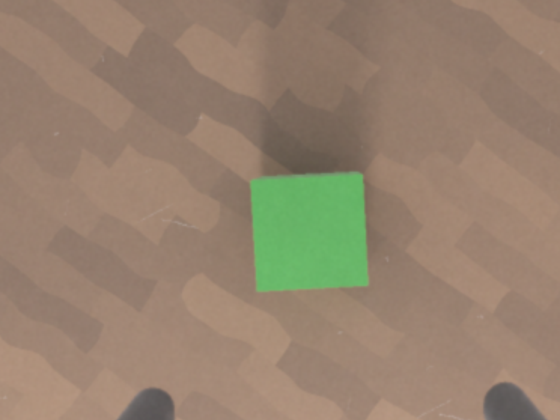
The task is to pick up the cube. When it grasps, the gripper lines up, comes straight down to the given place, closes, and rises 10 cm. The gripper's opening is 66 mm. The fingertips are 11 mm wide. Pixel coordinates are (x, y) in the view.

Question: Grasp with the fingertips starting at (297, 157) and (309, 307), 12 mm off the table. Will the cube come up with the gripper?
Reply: Yes.
